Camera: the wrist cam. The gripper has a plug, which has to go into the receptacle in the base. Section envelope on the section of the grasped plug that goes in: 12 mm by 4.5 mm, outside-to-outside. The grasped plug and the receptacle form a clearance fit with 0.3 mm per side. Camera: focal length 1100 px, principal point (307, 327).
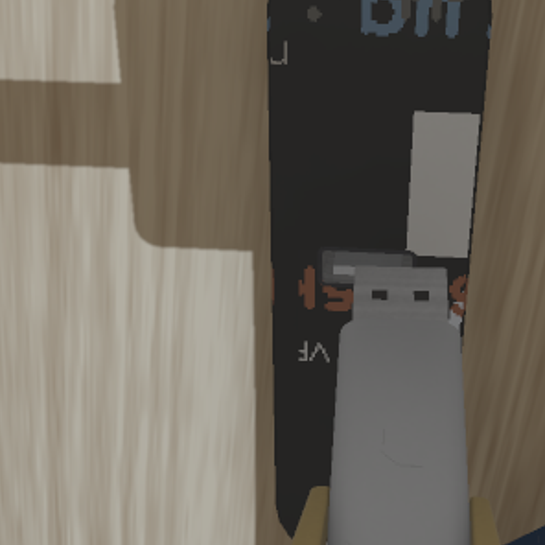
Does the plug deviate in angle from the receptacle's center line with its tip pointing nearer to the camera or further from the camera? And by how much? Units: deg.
Nearer, 12 degrees

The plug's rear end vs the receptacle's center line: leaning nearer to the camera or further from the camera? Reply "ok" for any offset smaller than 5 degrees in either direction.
Further

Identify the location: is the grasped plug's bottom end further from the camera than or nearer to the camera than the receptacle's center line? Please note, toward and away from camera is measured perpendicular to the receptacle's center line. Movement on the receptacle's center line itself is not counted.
Nearer

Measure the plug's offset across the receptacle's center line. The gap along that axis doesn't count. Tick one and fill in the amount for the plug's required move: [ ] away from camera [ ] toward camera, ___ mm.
Away from camera, 3.3 mm

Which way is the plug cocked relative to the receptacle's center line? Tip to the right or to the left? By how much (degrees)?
Left, 3 degrees

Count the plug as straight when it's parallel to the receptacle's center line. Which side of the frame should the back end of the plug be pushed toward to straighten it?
Left

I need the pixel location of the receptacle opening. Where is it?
(366, 268)

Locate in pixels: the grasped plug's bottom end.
(400, 278)

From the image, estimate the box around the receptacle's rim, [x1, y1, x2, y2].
[321, 250, 412, 286]

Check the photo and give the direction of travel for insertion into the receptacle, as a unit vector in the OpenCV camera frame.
[0.11, -0.52, 0.84]

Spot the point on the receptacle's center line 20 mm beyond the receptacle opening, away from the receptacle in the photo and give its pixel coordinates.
(357, 345)

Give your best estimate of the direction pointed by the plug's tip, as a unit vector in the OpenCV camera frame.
[0.06, -0.70, 0.71]

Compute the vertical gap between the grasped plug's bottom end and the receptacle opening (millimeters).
7.8 mm

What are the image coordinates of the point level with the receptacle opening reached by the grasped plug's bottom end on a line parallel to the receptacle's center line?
(402, 251)
